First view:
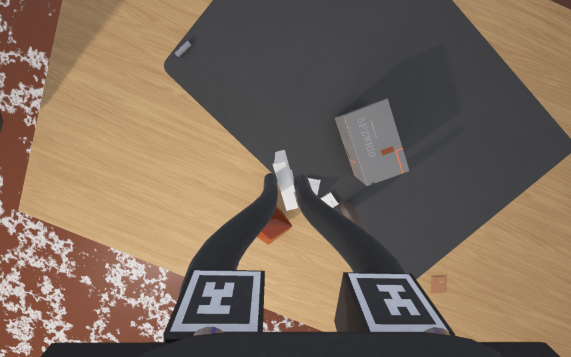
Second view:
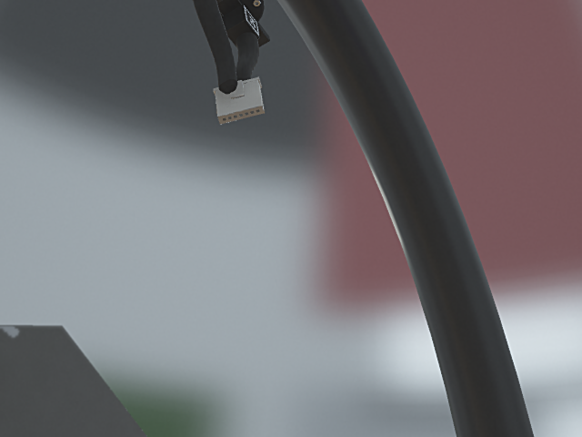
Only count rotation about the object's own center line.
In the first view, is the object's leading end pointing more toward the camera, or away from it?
Away

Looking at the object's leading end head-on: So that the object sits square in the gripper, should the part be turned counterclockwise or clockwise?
Counterclockwise
